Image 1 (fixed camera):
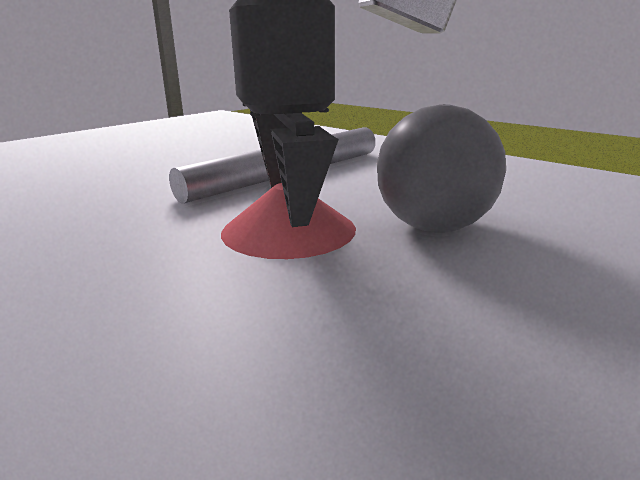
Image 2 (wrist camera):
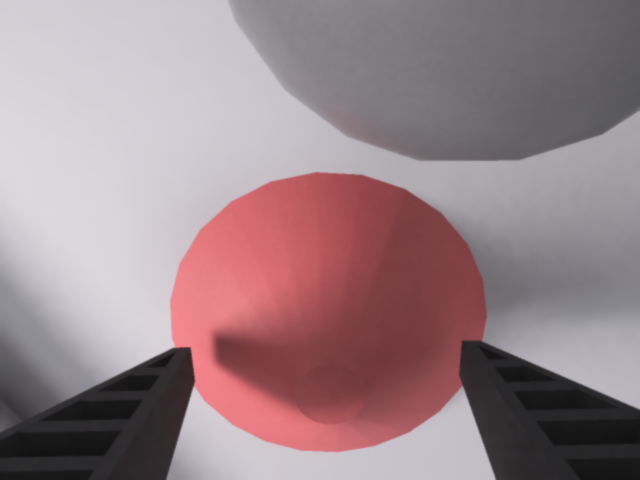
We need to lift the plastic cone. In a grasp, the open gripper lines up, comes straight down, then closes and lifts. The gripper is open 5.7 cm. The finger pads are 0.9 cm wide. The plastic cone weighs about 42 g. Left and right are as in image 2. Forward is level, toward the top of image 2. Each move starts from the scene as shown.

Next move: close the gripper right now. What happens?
It slips out of the fingers as they lift.

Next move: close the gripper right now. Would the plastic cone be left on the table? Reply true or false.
true

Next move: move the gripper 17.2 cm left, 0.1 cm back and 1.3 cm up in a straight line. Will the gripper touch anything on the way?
Yes

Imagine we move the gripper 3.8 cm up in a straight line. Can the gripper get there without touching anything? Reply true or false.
true

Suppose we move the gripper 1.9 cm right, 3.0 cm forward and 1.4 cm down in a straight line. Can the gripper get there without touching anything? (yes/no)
no
